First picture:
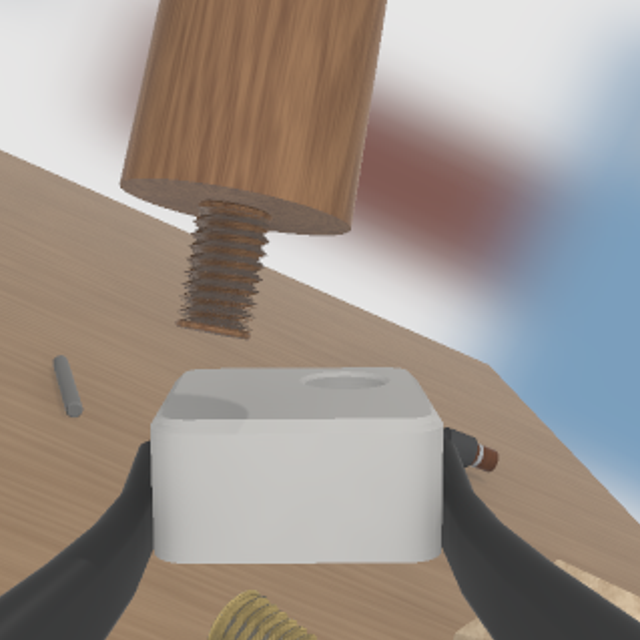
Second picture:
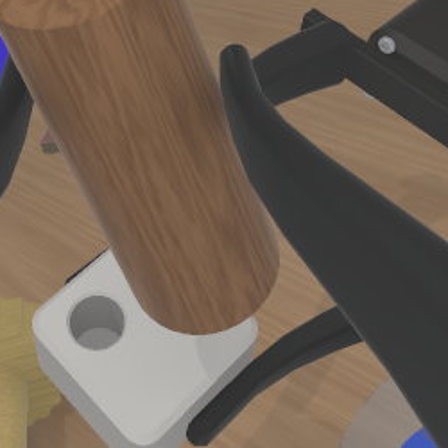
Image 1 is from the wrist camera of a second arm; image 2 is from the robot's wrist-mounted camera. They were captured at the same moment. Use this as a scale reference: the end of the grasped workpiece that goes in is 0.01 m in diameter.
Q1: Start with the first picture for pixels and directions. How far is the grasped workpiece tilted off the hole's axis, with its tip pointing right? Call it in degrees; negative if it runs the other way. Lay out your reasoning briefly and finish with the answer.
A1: Tip at (212, 333)
30 mm back along its center line: (256, 97)
If it were straight, that would be at (207, 84)
The difference has a component of 47.3 px right
At about 8.18 px/mm, that's 47.3 / 8.18 = 5.8 mm
Its rear end leans asin(5.8 / 30) = 11° that way, so its tip points left
Final answer: -11

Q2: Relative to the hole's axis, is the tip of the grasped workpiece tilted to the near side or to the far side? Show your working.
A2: If it were straight, the grasped workpiece would be seen about 81° from end-on
It's seen about 92° from end-on
Its rear end leans 92 - 81 = 11° to the far side, so its tip points to the near side
Final answer: Near side

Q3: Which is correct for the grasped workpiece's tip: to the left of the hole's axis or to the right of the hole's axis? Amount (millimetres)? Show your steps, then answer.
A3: Tip at (212, 333), hole at (344, 380)
Gap along the axis ≈ 9.7 mm
Pushed straight in, it lands at (214, 409)
Its miss has a component of 130.5 px left
Scale that way ≈ 7.46 px/mm
Offset = 130.5 / 7.46 = 17.5 mm
Final answer: 17.5 mm left

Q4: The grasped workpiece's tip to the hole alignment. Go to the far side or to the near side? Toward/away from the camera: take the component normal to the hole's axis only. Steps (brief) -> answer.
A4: The first picture: tip at (212, 333), hole at (344, 380)
The second picture: tip at (220, 298), hole at (97, 320)
Let g be the gap along the axis, d the offset away from the first picture's camera, and s the offset to the right in the first picture
s ≈ -17.5 mm
In the first picture it looks 5.8 mm out along the axis: 0.98 g + 0.19 d + 0.01 s = 5.8
In the second picture it looks 24.9 mm across the axis (right is positive): -0.77 d - 0.63 s = 24.9
Solving: g = 9.6 mm, d = -18.0 mm
Final answer: Far side

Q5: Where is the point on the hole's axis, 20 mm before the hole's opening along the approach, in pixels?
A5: (344, 239)

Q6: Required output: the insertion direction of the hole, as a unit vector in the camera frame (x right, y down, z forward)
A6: [0.01, 0.99, 0.15]

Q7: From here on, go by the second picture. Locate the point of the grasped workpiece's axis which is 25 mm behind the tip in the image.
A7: (191, 234)

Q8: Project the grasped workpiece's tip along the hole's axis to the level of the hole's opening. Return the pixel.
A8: (217, 320)

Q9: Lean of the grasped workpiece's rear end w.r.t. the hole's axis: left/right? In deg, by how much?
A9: 16° left

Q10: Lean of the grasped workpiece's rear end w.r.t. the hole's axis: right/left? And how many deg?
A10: 16° left
